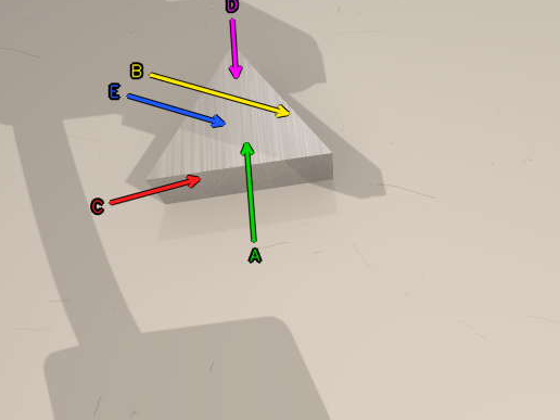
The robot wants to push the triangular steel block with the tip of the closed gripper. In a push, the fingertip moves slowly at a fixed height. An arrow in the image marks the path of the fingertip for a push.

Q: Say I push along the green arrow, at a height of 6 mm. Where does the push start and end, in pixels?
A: From (253, 240) to (246, 144)

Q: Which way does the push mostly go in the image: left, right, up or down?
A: up

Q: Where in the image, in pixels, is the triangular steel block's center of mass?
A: (243, 135)

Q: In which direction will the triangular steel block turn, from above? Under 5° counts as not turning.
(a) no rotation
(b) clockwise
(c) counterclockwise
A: a
